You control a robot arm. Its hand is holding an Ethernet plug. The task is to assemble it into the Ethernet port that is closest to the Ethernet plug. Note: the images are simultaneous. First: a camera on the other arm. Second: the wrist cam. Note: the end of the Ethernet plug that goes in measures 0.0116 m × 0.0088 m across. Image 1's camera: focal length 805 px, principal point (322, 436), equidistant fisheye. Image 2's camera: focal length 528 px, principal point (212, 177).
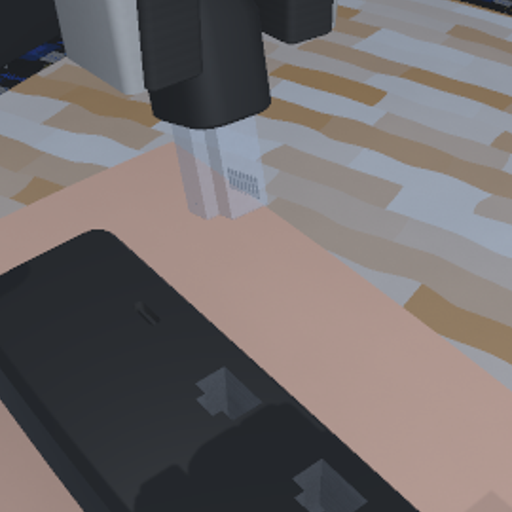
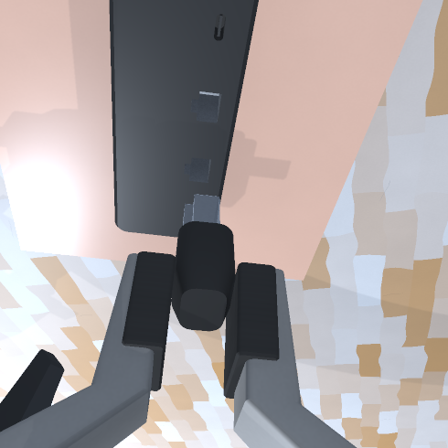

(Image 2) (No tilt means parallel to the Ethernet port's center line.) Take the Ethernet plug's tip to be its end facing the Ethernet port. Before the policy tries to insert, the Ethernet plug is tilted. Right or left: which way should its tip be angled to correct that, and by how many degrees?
Right, 2 degrees

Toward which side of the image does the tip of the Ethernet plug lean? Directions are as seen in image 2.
Left

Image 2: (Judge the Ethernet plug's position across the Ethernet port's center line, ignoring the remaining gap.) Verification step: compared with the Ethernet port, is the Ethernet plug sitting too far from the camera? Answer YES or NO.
YES

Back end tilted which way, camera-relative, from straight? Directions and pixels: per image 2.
Toward the camera.

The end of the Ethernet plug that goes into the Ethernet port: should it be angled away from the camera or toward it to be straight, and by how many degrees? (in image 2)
Toward the camera, 14°

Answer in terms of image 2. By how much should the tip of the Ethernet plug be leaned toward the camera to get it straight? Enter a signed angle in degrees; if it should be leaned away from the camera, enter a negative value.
14°

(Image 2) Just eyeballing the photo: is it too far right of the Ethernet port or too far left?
It's too far right.
